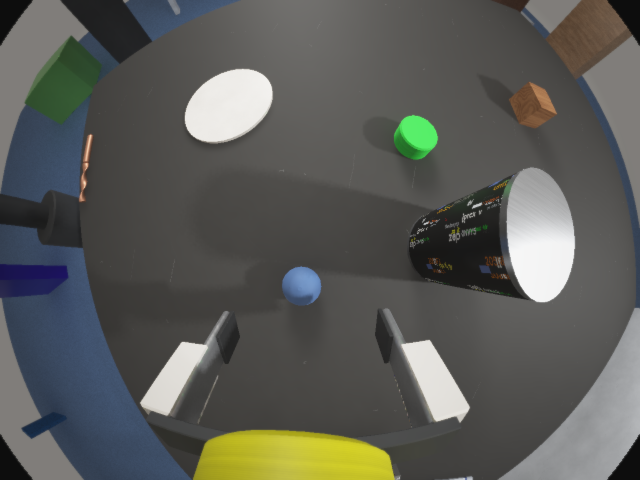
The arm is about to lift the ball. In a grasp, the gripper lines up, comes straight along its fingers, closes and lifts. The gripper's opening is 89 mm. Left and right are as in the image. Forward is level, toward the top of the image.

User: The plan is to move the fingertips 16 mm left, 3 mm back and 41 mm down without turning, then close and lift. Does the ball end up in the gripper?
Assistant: No.

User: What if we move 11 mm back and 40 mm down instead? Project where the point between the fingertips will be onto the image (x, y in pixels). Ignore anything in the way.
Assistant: (308, 325)
